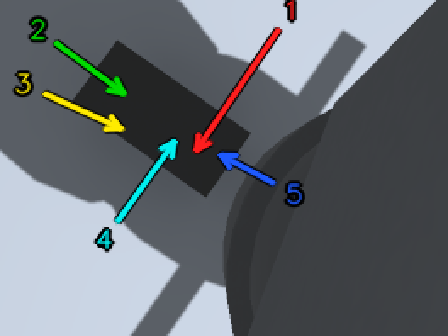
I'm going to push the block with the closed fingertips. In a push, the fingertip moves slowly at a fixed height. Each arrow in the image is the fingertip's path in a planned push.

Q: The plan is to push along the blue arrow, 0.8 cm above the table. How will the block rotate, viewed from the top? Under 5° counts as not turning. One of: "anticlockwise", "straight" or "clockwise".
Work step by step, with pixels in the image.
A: The push goes from (273, 182) to (220, 155).
In the image, it goes mostly left.
The center of mass is at (164, 122).
The push's line passes through the center of mass.
Pushing left, through the center of mass, slides it with almost no turn.
Answer: straight
